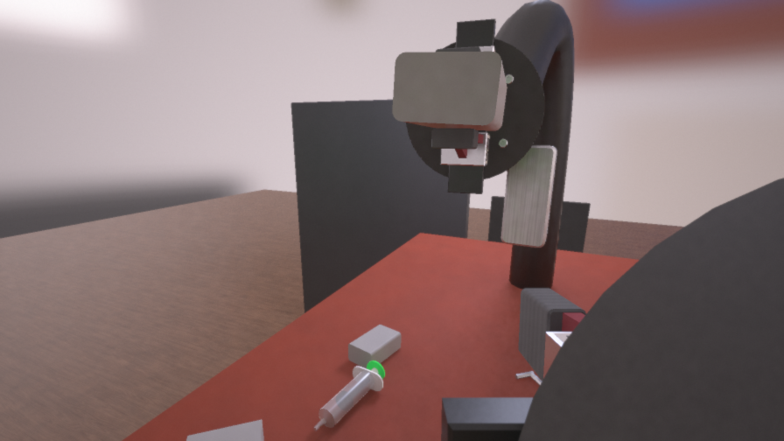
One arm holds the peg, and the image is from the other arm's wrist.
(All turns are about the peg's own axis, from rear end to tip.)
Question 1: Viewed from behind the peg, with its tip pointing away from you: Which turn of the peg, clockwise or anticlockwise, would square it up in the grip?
Clockwise
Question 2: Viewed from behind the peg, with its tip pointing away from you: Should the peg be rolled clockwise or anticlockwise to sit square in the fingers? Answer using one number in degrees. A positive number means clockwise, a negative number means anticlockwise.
3
